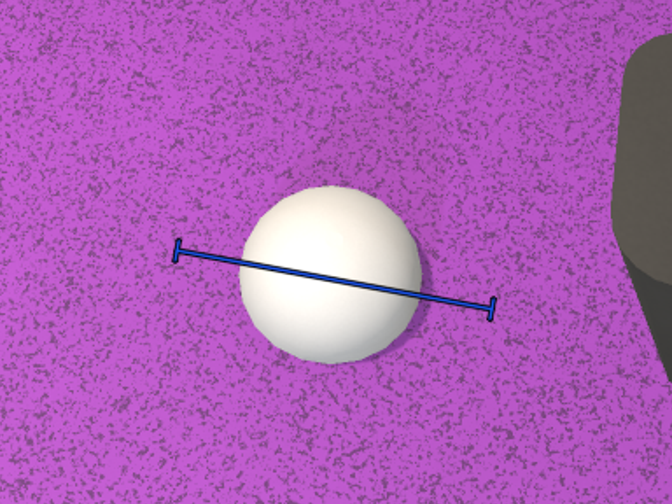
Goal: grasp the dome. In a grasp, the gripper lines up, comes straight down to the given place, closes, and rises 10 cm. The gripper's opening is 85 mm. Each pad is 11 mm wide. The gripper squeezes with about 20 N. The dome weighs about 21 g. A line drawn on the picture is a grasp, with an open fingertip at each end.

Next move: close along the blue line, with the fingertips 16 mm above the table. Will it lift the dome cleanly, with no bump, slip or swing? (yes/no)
no
